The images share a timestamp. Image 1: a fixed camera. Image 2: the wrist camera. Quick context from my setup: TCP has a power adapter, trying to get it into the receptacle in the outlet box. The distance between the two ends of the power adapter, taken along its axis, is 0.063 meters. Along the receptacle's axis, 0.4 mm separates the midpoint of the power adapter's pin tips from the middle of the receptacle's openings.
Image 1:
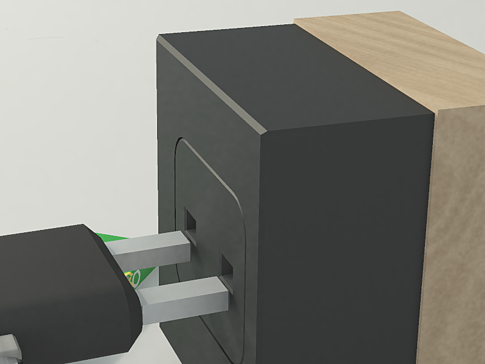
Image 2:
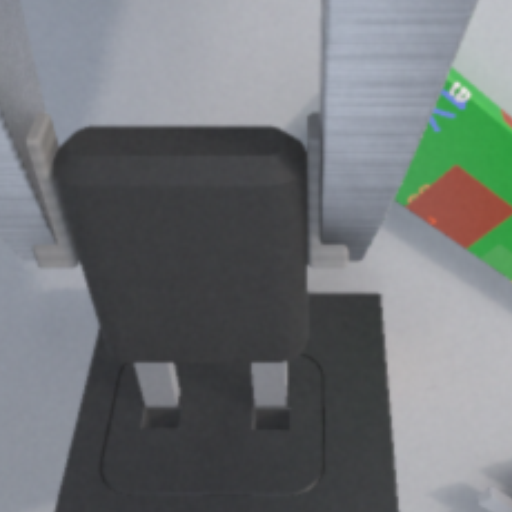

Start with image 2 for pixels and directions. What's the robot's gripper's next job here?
Shift the power adapter 4.0 mm nearer to the camera. Then guide it straight in.

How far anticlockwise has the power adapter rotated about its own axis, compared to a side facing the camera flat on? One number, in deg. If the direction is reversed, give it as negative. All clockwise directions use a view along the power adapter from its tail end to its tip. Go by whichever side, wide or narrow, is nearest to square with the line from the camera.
-12
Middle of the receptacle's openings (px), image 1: (207, 248)
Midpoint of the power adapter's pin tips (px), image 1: (205, 268)
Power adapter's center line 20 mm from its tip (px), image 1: (104, 284)
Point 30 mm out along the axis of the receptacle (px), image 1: (52, 269)
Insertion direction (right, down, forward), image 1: [0.94, -0.11, 0.32]
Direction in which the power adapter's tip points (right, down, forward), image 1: [0.94, -0.13, 0.33]
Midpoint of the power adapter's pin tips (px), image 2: (217, 400)
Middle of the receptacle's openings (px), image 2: (216, 417)
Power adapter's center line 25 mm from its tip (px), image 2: (204, 317)
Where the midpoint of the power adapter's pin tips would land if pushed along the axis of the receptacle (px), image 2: (217, 401)
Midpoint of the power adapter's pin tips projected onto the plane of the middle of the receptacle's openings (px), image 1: (207, 267)
